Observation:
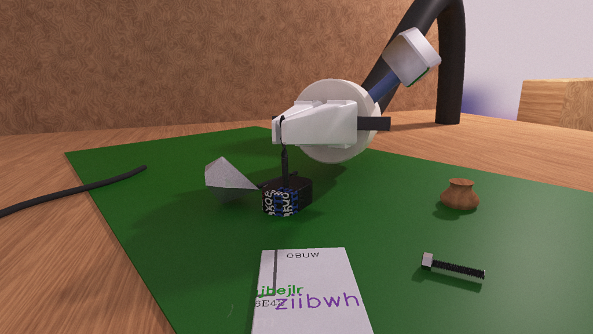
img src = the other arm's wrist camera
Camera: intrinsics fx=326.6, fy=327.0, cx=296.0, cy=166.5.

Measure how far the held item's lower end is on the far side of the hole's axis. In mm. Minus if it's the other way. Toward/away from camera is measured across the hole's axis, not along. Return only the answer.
+2.4
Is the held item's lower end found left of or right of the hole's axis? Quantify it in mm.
3.1 mm right
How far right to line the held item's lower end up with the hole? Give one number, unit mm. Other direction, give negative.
-3.1
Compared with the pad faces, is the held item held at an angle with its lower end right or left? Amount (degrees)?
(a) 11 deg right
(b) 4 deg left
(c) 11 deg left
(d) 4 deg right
b
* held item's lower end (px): (286, 187)
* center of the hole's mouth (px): (282, 190)
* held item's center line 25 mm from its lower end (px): (284, 156)
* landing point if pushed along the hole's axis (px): (286, 189)
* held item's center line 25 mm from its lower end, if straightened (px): (284, 155)
